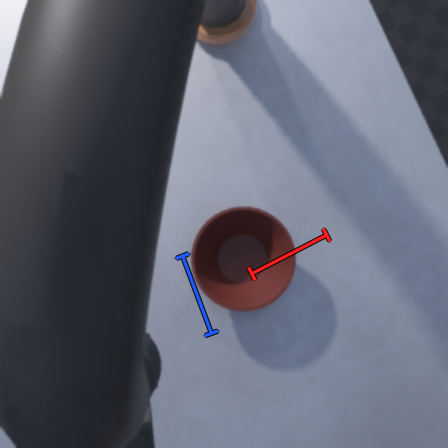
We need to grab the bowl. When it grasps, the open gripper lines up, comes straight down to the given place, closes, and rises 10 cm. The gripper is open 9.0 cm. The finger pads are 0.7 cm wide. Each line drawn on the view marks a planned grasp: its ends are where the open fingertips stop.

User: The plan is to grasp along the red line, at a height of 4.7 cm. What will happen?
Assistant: The fingers miss it, and close on air.
